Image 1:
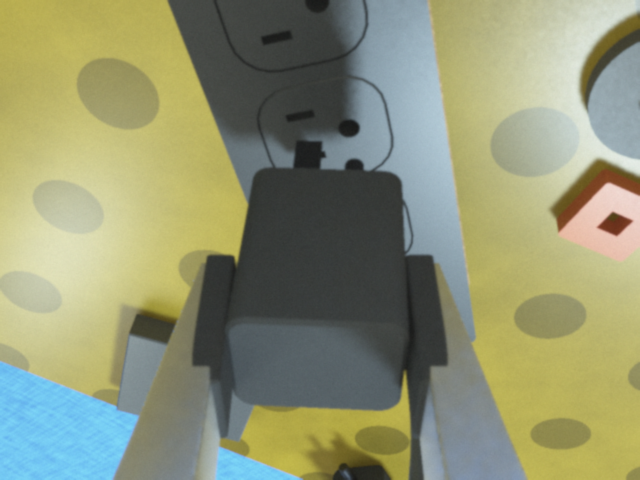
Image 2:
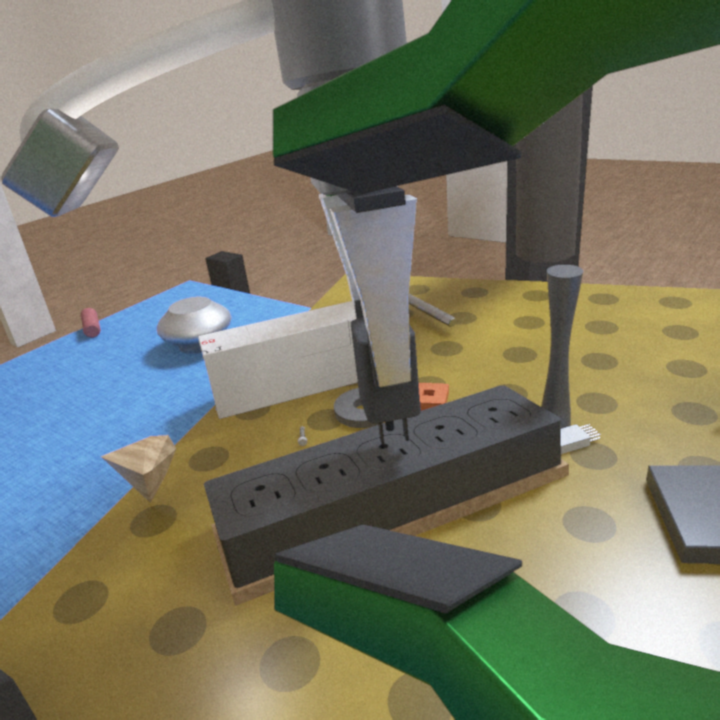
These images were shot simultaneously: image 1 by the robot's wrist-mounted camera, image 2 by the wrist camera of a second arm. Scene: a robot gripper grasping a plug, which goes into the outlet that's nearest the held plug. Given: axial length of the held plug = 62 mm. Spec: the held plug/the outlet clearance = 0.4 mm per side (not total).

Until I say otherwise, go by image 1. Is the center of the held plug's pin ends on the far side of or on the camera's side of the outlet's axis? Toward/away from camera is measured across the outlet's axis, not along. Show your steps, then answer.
Image 1: tip at [330, 163], outlet at [326, 133]
Image 2: tip at [392, 435], outlet at [388, 451]
Let g be the gap along the axis, d the offset away from image 1's camera, and s the offset to the right in image 1
s ≈ 1.0 mm
In image 1 it looks 7.5 mm out along the axis: 0.56 g + 0.83 d = 7.5
In image 2 it looks 7.7 mm out along the axis: 0.86 g + 0.07 d + 0.51 s = 7.7
Solving: g = 8.1 mm, d = 3.6 mm
Answer: Far side
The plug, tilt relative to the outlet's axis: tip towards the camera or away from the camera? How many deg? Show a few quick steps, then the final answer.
If it were straight, the plug would be seen about 37° from end-on
It's seen about 38° from end-on
Its tail end leans 38 - 37 = 1° away from the camera, so its tip points towards the camera
Answer: 1° towards
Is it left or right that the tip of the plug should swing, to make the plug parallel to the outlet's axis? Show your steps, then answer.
Tip at [330, 163]
50 mm back along its center line: [319, 321]
If it were straight, that would be at [333, 317]
The difference has a component of 13.4 px left
At about 5.09 px/mm, that's 13.4 / 5.09 = 2.6 mm
Its tail end leans asin(2.6 / 50) = 3° that way, so its tip points right
Answer: Left
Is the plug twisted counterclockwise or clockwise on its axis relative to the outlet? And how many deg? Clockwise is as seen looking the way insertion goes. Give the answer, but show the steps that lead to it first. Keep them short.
Across its tip, its midline runs from [297, 162] to [363, 165]
Matched to the outlet, that would run from [298, 168] to [363, 158]
So it's rolled about 13° clockwise
Answer: 13° clockwise
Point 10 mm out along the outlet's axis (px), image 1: [326, 156]
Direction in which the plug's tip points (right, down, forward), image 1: [0.05, -0.70, 0.72]
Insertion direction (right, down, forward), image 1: [0.00, -0.68, 0.74]
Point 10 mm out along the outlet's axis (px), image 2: [385, 434]
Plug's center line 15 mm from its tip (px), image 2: [389, 410]
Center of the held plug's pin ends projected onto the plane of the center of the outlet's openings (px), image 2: [394, 448]
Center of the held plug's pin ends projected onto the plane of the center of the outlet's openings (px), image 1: [330, 144]
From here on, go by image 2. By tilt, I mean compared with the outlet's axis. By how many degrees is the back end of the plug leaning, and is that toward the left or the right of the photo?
2°, toward the right.
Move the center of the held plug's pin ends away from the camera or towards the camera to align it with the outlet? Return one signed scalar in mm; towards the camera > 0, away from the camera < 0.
1.5
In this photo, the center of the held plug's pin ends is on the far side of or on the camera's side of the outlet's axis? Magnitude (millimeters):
1.5 mm to the far side
